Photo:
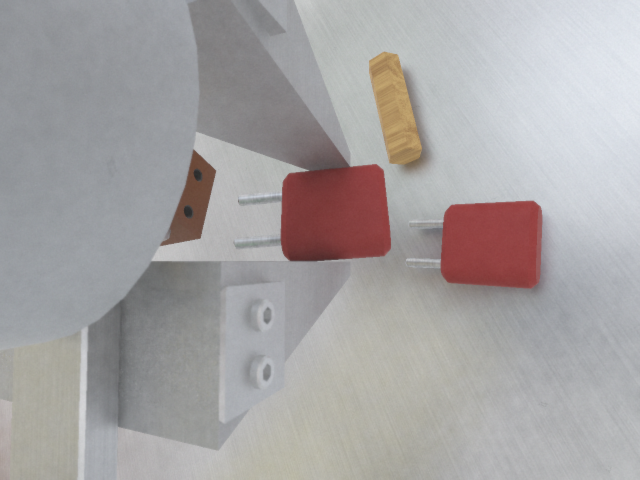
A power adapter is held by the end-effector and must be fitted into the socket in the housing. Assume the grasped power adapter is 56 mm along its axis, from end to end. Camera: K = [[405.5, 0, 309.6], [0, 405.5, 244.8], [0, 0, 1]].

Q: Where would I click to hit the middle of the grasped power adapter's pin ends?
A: [237, 221]
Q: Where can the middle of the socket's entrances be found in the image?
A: [193, 193]
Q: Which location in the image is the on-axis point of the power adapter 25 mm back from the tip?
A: [301, 215]
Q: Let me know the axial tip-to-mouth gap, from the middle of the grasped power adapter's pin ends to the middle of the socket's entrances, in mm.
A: 25.8
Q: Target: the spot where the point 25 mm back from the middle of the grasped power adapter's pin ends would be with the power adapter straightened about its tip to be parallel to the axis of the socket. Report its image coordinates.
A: [294, 210]
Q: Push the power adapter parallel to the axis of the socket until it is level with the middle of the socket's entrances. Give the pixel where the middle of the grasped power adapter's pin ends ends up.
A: [185, 232]
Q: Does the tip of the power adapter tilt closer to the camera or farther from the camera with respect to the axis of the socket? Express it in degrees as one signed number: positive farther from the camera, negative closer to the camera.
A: -16
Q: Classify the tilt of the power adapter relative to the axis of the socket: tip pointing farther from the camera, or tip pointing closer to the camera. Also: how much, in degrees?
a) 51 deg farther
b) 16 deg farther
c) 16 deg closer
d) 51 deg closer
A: c
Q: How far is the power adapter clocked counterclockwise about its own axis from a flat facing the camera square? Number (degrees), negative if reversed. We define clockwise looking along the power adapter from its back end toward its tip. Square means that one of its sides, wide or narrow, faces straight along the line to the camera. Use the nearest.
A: -32
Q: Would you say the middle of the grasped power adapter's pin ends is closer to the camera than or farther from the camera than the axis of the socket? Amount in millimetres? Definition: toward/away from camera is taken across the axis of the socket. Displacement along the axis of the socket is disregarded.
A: 11.0 mm closer
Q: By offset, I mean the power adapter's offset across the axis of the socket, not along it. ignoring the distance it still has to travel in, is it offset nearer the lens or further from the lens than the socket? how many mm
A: nearer the lens, 11.0 mm
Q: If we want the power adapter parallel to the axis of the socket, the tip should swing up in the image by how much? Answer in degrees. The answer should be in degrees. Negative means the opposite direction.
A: -7
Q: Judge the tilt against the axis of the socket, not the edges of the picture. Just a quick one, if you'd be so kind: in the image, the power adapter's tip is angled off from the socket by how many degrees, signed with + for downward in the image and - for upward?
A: -7°
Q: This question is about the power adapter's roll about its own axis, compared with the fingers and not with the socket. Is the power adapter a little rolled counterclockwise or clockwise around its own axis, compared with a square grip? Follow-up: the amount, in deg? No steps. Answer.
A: 25 deg clockwise
